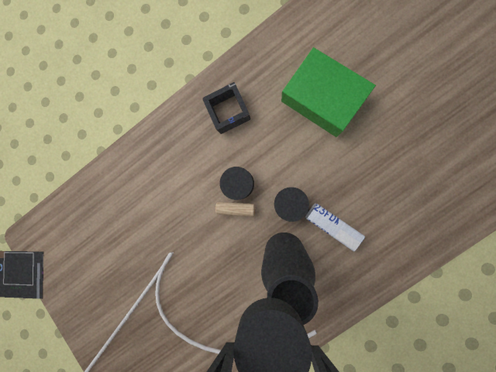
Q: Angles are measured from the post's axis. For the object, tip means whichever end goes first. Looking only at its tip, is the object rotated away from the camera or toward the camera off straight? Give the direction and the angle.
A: Away from the camera, 8°
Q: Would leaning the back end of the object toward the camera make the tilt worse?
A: Yes
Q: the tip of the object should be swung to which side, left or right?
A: right
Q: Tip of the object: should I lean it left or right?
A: Right.
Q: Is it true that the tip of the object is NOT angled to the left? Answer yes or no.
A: no
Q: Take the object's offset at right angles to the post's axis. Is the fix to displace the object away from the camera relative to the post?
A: No
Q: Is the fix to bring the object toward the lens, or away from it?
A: Toward the lens, 9 mm.
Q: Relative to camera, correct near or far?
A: Near
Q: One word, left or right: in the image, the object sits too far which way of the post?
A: left
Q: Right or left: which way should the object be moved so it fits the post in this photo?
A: right
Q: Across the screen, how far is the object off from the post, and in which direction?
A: 12 mm to the left
